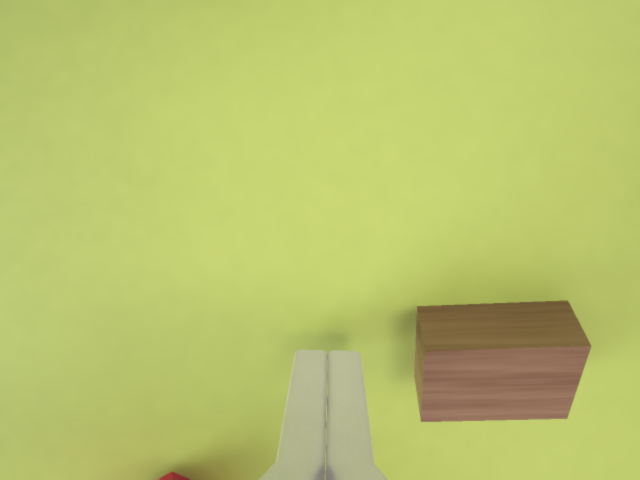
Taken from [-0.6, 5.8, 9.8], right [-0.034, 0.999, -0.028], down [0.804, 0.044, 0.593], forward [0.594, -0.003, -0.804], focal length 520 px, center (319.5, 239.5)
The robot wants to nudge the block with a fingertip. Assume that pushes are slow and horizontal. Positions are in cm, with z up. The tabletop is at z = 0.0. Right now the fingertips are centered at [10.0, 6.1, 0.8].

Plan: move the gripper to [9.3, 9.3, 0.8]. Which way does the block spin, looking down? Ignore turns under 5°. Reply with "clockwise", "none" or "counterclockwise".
clockwise

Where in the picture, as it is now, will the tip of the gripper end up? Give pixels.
[457, 350]

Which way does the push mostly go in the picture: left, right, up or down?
right
